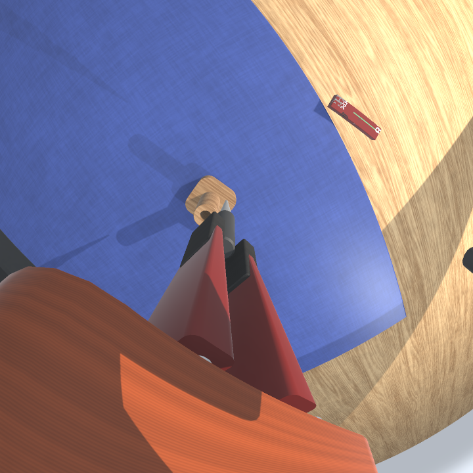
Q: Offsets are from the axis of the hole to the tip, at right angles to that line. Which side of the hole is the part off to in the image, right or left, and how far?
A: Right, 16 mm
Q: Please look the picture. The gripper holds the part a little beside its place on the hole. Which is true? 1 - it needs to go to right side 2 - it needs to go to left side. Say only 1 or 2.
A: 2
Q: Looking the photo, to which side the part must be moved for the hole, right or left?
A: Left
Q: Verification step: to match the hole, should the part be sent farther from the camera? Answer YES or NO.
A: YES
